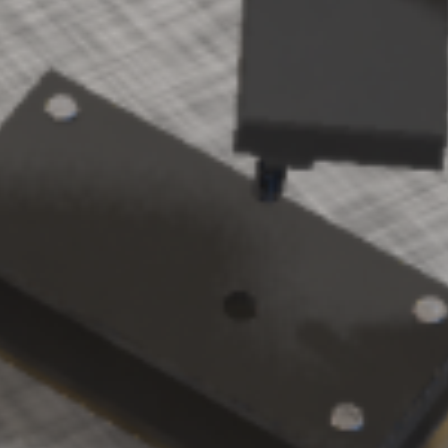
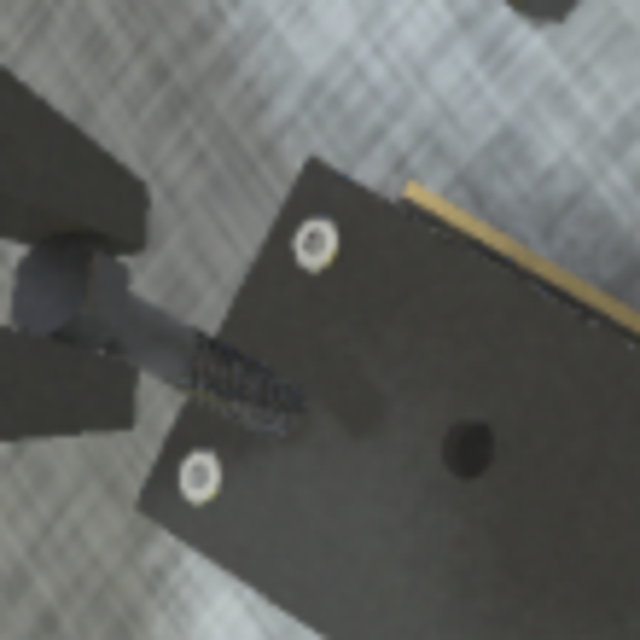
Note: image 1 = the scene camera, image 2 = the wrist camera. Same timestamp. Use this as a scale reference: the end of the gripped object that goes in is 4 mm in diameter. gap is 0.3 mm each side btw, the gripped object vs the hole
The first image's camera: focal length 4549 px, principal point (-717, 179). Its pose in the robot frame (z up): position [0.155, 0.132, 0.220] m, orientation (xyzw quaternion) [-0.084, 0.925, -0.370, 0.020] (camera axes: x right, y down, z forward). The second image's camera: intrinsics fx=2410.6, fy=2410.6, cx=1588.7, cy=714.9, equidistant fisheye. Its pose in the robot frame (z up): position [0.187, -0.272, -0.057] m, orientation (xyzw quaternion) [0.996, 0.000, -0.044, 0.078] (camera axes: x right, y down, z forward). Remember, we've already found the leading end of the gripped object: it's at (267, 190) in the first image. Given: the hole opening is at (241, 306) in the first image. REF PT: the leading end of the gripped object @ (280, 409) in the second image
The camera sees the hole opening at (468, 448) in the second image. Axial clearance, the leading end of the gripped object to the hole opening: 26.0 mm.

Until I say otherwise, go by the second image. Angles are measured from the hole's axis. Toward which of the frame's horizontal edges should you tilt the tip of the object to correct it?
Toward the top edge

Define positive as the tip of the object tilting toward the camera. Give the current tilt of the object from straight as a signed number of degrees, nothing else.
2

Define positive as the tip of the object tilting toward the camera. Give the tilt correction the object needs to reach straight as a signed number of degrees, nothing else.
-2
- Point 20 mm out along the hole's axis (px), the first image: (254, 217)
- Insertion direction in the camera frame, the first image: [0.09, 0.58, 0.81]
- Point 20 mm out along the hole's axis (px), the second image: (339, 418)
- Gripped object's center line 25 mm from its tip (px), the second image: (69, 295)
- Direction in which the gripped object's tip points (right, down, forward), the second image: [0.00, 0.14, 0.99]
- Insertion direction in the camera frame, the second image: [0.00, 0.00, 1.00]
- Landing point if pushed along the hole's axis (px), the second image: (455, 450)
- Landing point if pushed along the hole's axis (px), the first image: (250, 306)

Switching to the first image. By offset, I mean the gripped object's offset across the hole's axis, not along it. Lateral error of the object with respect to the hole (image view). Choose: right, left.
Right

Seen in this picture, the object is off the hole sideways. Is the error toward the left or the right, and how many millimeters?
Toward the right, 1.1 mm
